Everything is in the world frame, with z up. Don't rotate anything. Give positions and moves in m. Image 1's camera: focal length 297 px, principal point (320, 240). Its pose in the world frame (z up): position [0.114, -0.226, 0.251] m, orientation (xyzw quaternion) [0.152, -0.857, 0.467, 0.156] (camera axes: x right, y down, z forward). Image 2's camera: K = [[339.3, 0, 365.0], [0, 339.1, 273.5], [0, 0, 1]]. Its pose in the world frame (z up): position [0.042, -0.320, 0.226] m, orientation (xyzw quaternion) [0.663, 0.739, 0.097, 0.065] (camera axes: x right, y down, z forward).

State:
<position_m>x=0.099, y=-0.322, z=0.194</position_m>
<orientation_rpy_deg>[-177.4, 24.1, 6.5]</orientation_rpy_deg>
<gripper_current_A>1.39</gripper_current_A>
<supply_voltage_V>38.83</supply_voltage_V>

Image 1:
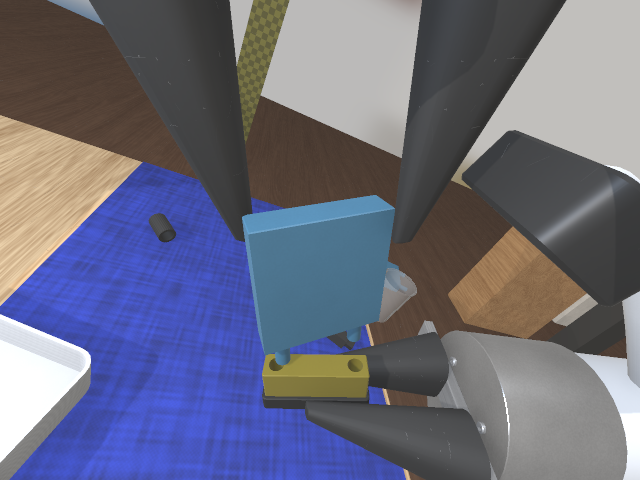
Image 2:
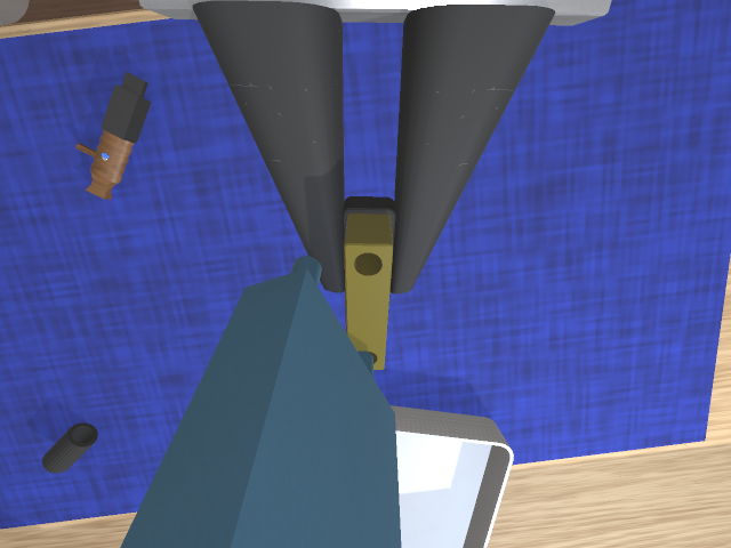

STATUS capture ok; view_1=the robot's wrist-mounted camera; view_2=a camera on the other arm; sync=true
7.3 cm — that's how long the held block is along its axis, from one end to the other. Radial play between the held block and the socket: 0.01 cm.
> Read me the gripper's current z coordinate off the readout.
0.194 m
